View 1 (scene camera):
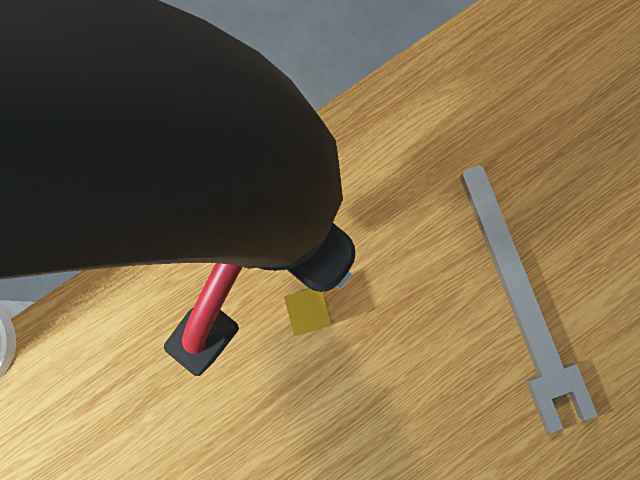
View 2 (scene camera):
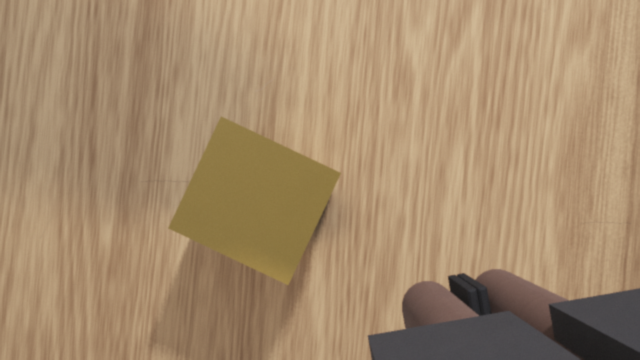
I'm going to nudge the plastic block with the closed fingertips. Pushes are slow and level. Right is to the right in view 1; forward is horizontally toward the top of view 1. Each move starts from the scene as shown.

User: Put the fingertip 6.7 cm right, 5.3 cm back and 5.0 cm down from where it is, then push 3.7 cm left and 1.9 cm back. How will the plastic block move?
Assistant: It slides, and turns clockwise by about 35° (seen from above).

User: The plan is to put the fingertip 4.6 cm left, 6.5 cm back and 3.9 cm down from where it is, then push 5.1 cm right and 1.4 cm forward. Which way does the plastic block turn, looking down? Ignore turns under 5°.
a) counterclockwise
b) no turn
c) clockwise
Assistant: c

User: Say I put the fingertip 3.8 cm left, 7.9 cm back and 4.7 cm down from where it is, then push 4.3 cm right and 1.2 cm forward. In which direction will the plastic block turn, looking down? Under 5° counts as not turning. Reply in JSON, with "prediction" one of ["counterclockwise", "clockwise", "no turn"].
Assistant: {"prediction": "counterclockwise"}

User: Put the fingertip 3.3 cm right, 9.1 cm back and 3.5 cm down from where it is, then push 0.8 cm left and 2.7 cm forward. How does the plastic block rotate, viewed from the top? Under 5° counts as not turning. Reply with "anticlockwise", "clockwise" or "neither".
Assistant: anticlockwise

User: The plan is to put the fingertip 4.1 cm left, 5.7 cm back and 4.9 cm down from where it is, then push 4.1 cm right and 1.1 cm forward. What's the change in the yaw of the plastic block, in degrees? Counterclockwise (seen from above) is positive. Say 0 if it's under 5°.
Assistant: -23

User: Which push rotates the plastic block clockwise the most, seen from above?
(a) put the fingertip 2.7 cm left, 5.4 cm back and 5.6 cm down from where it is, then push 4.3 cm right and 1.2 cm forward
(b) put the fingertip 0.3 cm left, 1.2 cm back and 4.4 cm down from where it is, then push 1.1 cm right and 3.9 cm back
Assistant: (a)

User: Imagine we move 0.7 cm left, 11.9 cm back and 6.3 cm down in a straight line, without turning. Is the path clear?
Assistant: No
